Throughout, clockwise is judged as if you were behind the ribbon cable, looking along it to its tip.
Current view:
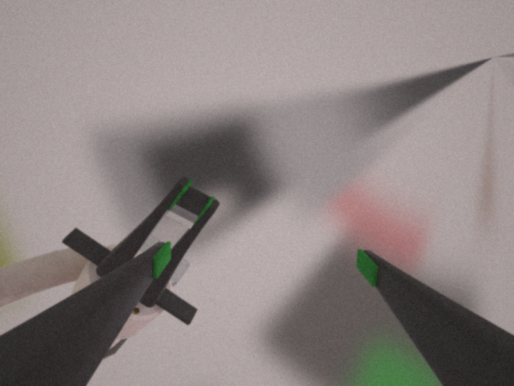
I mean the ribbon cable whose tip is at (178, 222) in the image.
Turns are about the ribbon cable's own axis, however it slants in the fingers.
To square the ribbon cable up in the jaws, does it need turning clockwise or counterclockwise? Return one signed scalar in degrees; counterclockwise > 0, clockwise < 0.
13
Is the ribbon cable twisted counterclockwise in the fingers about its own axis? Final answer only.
No
